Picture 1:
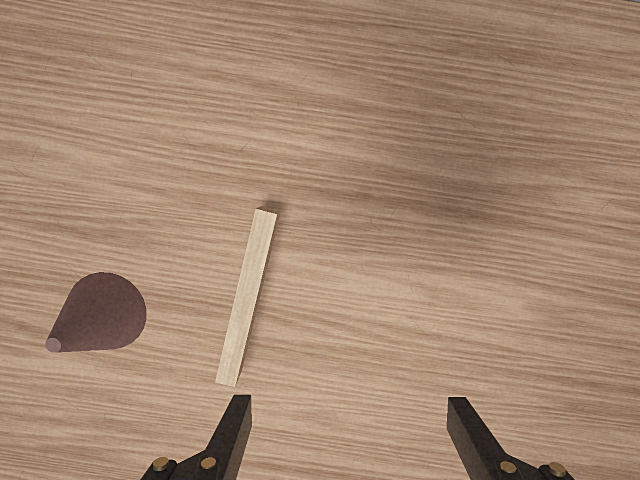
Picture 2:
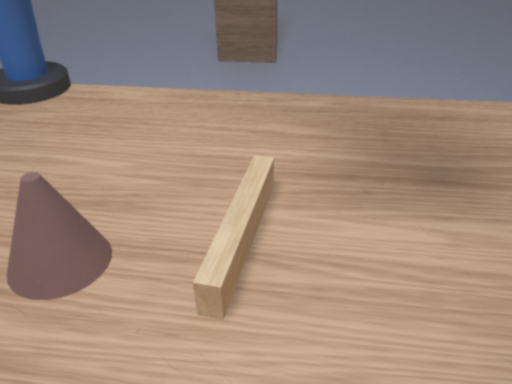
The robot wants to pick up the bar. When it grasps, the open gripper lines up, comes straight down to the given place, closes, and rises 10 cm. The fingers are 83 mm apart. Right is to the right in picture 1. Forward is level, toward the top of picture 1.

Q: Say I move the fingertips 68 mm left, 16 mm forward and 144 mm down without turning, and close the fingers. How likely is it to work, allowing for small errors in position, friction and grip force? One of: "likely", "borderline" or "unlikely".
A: likely

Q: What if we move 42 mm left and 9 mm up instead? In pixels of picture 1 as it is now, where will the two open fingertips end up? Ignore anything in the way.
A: [143, 422] and [348, 425]

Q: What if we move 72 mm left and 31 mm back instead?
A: [89, 473] and [277, 475]

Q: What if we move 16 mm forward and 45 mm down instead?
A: [266, 335] and [424, 336]

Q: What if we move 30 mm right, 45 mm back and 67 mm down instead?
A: [323, 416] and [462, 418]

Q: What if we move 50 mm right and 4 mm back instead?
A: [368, 419] and [564, 422]

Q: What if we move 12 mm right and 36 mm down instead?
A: [287, 371] and [450, 373]

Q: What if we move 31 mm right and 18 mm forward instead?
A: [323, 372] and [523, 374]

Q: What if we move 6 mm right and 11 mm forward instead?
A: [266, 386] and [463, 388]
